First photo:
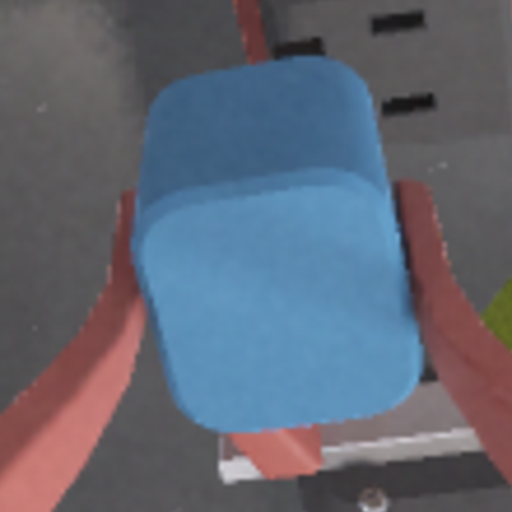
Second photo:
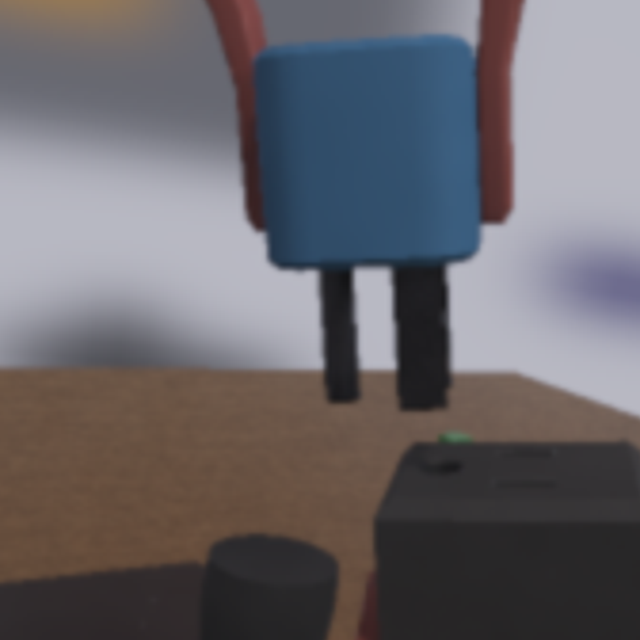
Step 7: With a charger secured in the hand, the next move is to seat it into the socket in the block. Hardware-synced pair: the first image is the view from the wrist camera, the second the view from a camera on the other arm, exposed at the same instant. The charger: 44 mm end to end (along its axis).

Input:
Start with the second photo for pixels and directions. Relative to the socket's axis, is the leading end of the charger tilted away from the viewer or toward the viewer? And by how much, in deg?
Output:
toward, 1°
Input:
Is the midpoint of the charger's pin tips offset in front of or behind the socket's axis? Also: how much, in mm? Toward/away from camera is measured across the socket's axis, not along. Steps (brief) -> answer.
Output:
The second photo: leading end at (387, 399), socket at (485, 466)
The first photo: leading end at (268, 95), socket at (364, 70)
Let g be the gap along the axis, d the offset away from the second photo's camera, and s the offset to the right in the second photo
s ≈ -12.3 mm
In the second photo it looks 9.1 mm out along the axis: 0.95 g + 0.3 d + 0.01 s = 9.1
In the first photo it looks 1.1 mm out along the axis: 0.49 g - 0.87 d - 0.06 s = 1.1
Solving: g = 8.4 mm, d = 4.3 mm
=> behind, 4.3 mm
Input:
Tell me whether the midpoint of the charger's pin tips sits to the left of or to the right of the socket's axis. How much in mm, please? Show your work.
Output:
Leading end at (387, 399), socket at (485, 466)
Gap along the axis ≈ 8.3 mm
Pushed straight in, it lands at (390, 460)
Its miss has a component of 94.1 px to the left
Scale that way ≈ 7.64 px/mm
Offset = 94.1 / 7.64 = 12.3 mm
=> left, 12.3 mm
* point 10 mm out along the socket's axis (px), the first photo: (371, 108)
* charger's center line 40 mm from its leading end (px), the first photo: (276, 287)
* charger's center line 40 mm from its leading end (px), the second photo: (371, 86)
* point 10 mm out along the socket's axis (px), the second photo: (482, 391)
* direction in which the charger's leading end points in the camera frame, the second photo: [0.05, 0.98, 0.20]
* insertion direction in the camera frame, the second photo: [0.05, 0.97, 0.22]
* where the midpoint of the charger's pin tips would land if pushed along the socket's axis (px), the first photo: (267, 64)
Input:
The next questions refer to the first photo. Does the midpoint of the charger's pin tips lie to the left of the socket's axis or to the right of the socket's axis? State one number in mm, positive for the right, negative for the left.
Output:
-12.8
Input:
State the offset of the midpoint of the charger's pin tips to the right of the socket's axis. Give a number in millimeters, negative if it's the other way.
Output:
-12.8
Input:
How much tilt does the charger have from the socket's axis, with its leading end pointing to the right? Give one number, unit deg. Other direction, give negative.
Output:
0
